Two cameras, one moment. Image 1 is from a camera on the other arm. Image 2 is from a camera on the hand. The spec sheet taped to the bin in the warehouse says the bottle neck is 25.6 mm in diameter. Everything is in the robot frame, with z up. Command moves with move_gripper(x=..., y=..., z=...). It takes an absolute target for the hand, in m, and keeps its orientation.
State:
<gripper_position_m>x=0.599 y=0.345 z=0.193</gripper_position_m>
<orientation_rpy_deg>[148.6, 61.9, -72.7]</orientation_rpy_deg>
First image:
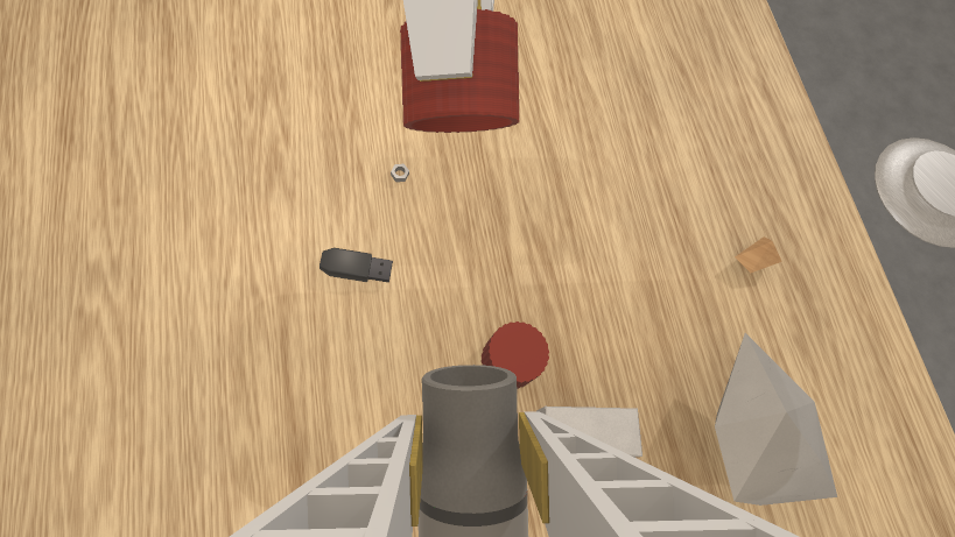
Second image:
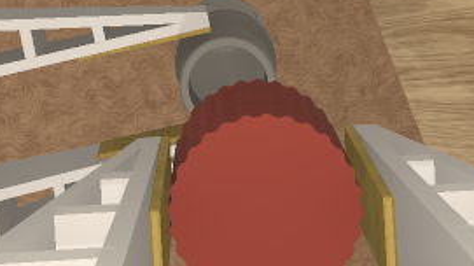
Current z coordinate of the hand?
0.193
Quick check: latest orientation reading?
[148.6, 61.9, -72.7]
